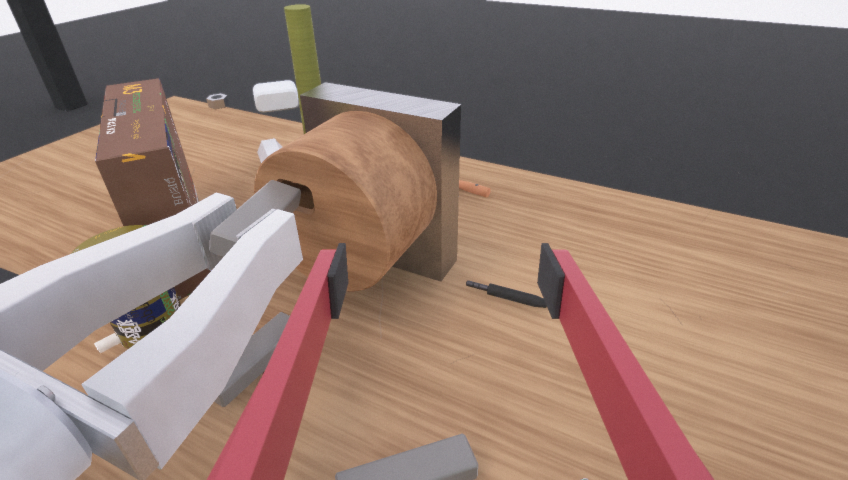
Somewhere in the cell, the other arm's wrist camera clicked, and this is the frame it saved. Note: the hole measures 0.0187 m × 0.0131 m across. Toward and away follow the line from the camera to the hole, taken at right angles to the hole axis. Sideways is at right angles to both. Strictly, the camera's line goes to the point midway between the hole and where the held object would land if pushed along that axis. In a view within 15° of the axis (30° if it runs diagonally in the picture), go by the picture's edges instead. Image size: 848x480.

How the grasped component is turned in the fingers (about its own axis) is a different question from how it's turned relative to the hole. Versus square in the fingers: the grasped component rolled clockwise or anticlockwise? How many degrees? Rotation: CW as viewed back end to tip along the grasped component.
15 degrees clockwise
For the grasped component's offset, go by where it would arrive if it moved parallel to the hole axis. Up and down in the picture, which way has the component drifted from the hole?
Up
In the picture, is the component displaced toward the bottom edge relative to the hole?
No
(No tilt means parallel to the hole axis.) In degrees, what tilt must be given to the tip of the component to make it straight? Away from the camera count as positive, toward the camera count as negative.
-18°
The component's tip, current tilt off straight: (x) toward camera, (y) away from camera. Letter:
y
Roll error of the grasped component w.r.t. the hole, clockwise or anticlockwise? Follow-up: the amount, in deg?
16 degrees clockwise
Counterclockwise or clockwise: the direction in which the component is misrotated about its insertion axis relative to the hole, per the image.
clockwise
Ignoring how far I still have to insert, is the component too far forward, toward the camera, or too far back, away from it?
It's too far back.
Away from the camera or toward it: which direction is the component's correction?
Toward the camera.
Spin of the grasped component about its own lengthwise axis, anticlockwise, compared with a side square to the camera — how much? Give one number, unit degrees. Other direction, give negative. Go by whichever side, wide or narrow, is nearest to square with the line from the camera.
30
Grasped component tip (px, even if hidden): (285, 193)
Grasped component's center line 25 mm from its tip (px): (262, 215)
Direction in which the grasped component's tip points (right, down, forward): [0.17, -0.48, 0.86]
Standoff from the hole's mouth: 0.003 m
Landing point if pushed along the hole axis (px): (288, 190)
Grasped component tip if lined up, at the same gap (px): (291, 199)
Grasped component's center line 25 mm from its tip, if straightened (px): (249, 218)
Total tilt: 18 degrees
